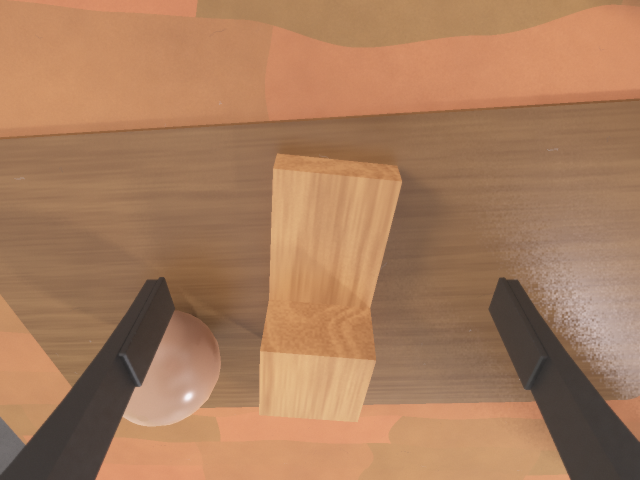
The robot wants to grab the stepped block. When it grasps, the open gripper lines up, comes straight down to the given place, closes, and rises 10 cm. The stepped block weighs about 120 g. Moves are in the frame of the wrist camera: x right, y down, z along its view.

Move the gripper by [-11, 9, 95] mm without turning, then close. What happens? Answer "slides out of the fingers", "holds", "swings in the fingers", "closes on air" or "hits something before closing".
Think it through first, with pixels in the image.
Open fingertips: [216, 284] and [396, 284]
Their height above the table: 2 mm
Way in: clear.
The fingers overlap it by 46 mm from their tips.
Width at the pads: 54 mm
Once gripped, the pads press on it head-on.
Weight: about 120 g
Center of mass: [318, 319], 8 mm horizontally from the middle of where it's gripped
The pads can hold that.
Answer: holds

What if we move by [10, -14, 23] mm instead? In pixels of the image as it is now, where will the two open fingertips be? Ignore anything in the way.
[220, 245] and [490, 245]

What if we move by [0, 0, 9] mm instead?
[181, 289] and [480, 289]
